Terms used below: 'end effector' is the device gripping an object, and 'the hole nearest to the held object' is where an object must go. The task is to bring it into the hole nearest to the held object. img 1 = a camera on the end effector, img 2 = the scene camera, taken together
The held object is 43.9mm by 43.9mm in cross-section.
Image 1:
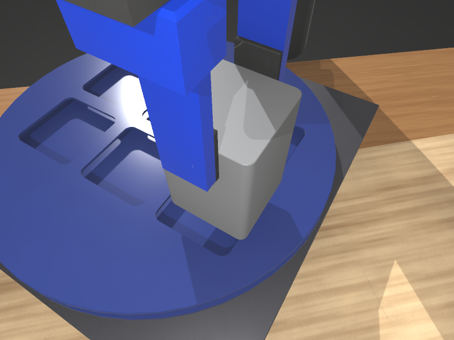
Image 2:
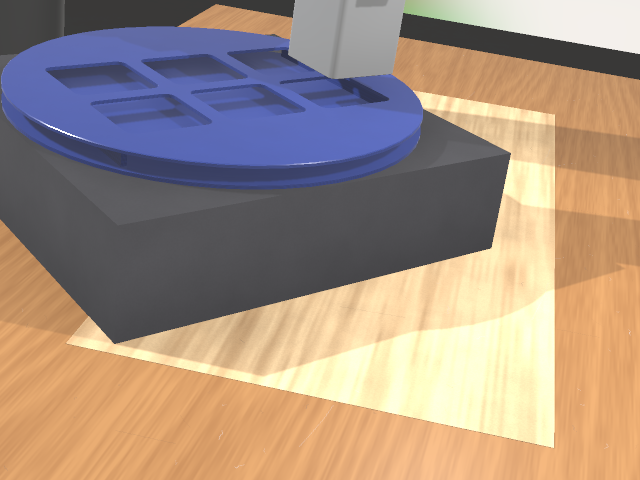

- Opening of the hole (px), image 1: (211, 204)
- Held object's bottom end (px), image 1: (227, 188)
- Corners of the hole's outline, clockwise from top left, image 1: (200, 158), (268, 192), (225, 259), (151, 216)
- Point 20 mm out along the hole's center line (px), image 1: (209, 183)
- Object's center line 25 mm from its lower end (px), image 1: (227, 160)
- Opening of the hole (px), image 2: (334, 90)
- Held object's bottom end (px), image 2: (340, 63)
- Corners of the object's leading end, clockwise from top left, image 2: (285, 53), (347, 49), (395, 74), (331, 79)
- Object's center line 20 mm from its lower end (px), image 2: (345, 28)
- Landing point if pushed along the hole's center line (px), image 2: (337, 86)
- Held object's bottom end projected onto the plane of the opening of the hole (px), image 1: (227, 201)
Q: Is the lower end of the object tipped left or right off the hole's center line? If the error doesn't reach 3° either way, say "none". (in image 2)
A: none
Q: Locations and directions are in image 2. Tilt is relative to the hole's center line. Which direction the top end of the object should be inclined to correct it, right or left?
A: It should be inclined to the left.
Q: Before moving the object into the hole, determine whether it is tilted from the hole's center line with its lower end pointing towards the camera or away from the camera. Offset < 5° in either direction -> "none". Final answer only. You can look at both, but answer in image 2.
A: none
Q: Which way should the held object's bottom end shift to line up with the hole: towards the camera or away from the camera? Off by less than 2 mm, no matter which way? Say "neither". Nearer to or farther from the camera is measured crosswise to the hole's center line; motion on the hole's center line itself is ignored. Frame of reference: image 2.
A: Towards
